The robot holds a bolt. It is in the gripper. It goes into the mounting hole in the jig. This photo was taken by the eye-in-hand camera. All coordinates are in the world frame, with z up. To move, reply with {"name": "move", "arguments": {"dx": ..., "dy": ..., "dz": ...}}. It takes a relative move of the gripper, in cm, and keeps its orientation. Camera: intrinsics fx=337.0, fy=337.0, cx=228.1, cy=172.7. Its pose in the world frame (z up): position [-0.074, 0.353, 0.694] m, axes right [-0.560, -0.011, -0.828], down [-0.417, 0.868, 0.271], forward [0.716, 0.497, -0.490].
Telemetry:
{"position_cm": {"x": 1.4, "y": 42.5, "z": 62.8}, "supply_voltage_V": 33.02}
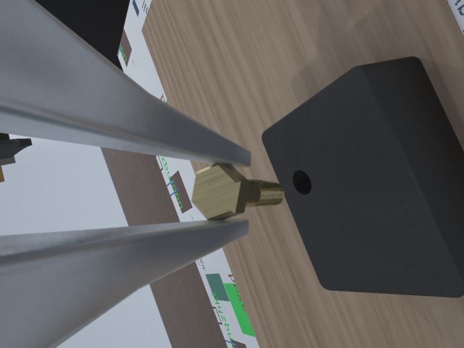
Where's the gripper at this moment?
{"x": 1.4, "y": 42.5, "z": 62.8}

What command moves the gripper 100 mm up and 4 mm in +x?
{"name": "move", "arguments": {"dx": 0.4, "dy": 0.0, "dz": 10.0}}

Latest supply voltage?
33.02 V

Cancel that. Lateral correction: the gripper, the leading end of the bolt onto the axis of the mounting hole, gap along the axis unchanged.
{"name": "move", "arguments": {"dx": -0.1, "dy": -0.1, "dz": 0.0}}
